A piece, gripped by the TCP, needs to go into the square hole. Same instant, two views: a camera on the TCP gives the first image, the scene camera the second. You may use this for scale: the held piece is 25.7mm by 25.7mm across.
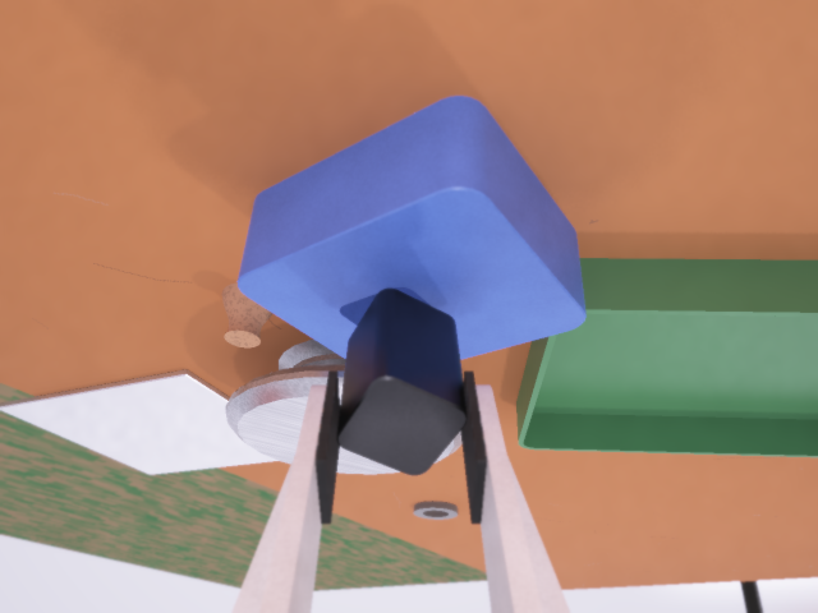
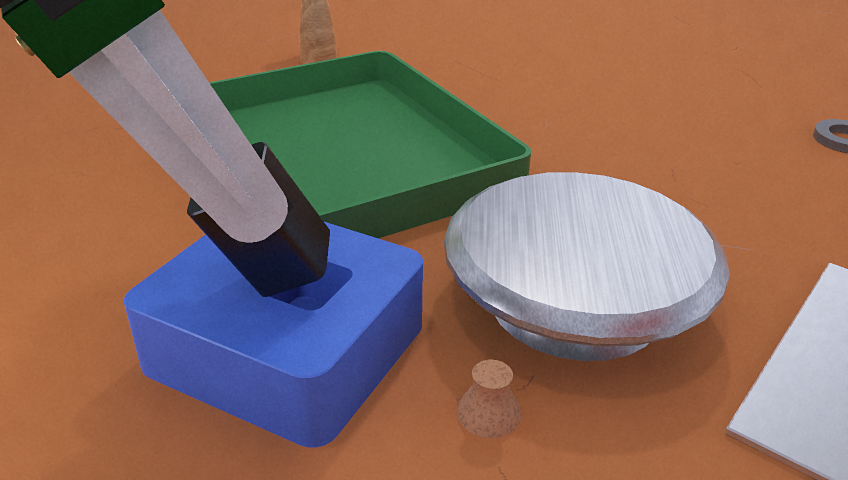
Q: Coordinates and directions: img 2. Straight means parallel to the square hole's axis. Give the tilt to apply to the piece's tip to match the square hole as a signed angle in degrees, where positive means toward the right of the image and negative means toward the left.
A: -26°
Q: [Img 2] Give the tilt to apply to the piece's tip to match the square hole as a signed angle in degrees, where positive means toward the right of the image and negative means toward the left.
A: -26°
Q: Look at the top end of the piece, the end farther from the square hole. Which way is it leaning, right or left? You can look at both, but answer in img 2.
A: Left
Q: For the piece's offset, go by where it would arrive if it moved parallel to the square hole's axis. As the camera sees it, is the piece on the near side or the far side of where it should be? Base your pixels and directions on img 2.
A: the far side
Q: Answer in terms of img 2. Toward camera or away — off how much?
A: 2 mm away from the camera.
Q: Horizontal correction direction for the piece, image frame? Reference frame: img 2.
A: right
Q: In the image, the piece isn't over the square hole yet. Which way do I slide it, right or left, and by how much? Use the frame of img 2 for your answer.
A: Right, 3 mm
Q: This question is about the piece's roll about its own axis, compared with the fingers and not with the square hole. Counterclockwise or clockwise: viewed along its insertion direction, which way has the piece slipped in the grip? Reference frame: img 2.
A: It has slipped clockwise in the grip.
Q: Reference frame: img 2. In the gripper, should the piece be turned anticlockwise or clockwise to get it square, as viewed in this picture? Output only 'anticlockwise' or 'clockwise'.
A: anticlockwise
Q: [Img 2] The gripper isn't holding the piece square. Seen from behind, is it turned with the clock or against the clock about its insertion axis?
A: It's turned with the clock.
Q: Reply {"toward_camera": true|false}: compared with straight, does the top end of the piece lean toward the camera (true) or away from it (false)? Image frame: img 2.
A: {"toward_camera": true}
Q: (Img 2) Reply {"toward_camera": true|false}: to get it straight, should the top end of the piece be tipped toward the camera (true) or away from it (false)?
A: {"toward_camera": false}
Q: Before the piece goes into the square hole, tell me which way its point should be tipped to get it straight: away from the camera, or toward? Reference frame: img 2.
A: Toward
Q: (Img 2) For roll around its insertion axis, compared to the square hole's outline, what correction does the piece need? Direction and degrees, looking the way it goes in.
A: Clockwise 26°
